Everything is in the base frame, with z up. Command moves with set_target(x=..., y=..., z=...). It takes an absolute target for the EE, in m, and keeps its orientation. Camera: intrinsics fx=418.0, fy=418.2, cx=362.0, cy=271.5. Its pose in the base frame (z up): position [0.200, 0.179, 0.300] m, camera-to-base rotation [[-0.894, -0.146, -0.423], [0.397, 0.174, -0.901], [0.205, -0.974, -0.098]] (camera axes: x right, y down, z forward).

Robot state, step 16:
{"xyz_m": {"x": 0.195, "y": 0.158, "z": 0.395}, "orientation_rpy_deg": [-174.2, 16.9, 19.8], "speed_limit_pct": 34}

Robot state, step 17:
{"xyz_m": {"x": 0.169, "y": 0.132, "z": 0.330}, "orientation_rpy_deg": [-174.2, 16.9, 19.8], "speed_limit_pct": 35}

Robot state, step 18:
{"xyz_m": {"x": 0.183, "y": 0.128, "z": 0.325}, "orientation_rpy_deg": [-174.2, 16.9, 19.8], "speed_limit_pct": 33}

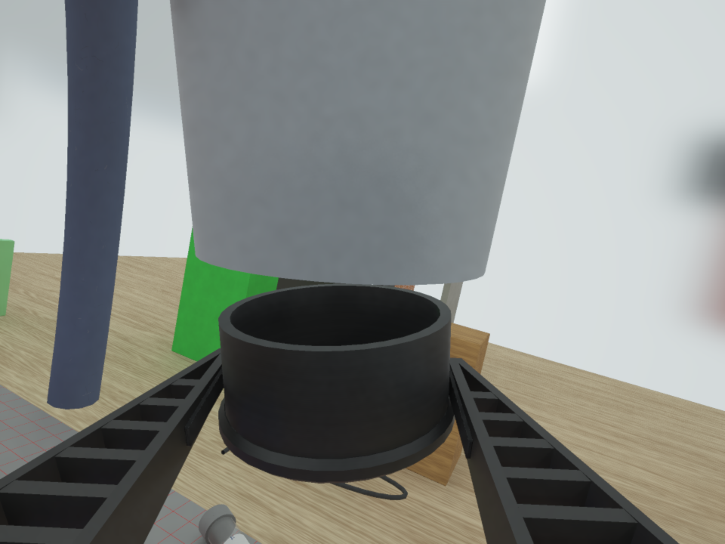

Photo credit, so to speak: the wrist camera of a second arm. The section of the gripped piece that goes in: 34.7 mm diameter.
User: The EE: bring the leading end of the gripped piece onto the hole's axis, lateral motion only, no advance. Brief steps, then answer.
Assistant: Now at {"x": 0.183, "y": 0.128, "z": 0.325}
Move by {"x": -0.011, "y": -0.035, "z": 0.003}
x: 0.183 - 0.011 = 0.172
y: 0.128 - 0.035 = 0.093
z: 0.325 + 0.003 = 0.328
=> set_target(x=0.172, y=0.093, z=0.328)
